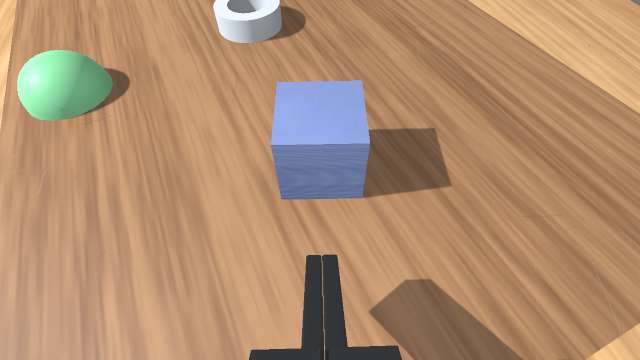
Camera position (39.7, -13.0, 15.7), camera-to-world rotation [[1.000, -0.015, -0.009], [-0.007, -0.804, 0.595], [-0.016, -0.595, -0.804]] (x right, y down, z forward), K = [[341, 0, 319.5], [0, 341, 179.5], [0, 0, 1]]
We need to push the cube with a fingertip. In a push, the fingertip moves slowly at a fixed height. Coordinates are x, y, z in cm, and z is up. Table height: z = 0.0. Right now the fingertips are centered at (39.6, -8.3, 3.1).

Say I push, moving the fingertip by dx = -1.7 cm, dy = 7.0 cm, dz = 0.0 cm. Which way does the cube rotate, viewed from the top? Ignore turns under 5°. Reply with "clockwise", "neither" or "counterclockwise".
clockwise

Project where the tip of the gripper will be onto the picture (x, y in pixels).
(286, 143)

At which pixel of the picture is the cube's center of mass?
(320, 141)

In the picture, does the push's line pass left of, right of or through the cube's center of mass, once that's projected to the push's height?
Left of it
